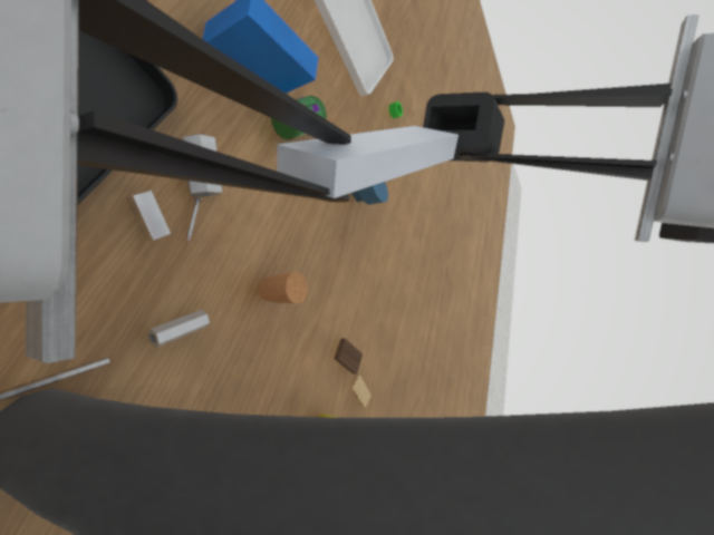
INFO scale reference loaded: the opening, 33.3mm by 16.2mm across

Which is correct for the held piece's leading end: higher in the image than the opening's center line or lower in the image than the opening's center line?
lower

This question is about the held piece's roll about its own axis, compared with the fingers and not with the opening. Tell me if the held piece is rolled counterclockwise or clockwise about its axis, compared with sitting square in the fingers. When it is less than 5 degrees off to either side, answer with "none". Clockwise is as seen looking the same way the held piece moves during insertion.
clockwise

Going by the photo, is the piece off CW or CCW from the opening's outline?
It's off 10° CW.

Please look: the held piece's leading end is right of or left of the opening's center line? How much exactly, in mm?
13 mm left

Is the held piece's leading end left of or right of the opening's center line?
left

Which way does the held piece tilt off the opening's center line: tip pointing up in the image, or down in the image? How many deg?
19 degrees up

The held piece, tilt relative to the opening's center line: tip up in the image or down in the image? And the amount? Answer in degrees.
19 degrees up

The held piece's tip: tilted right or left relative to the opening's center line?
right

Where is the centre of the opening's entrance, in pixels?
x=452, y=118

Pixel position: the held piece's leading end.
x=433, y=142

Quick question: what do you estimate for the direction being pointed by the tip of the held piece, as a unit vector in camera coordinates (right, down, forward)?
[0.57, -0.34, 0.75]

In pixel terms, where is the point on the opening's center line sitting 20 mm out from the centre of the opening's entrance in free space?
x=443, y=107

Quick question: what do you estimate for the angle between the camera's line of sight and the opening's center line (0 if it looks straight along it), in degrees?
26

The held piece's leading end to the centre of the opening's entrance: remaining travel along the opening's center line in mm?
3 mm

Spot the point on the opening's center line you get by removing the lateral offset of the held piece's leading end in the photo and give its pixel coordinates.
x=451, y=116

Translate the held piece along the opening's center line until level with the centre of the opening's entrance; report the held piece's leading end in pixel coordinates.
x=434, y=143
